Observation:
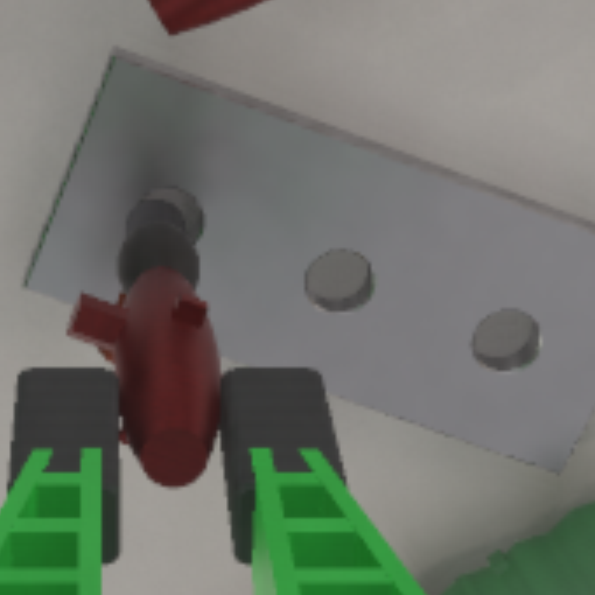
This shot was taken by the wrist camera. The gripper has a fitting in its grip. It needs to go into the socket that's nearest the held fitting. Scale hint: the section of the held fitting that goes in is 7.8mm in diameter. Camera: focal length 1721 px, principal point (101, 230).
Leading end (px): (155, 225)
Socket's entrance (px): (168, 221)
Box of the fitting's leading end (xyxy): [125, 197, 185, 253]
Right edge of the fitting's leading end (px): (184, 223)
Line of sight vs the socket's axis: 20 deg
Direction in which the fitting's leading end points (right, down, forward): [0.00, -0.36, 0.93]
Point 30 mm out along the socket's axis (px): (177, 312)
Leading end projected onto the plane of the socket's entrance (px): (154, 222)

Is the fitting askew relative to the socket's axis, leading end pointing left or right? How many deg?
0 deg

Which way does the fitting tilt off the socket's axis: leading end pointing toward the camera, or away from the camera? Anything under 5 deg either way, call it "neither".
neither

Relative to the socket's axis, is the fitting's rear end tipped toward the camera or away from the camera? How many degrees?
Away, 1 deg

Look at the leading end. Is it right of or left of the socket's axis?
Left
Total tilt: 1 deg
